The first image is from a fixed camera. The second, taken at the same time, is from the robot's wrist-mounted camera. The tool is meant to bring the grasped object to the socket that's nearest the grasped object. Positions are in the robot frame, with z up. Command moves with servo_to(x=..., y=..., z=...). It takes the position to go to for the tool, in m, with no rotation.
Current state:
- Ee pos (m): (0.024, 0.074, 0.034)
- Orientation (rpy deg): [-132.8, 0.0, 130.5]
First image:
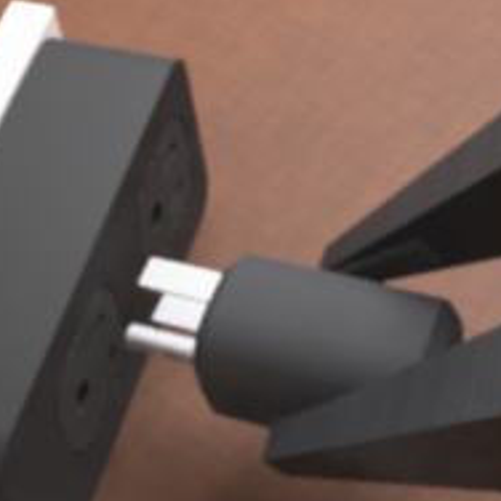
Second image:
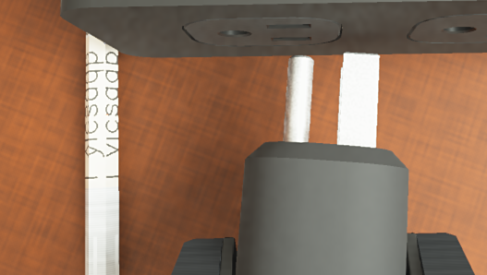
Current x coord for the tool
0.024 m
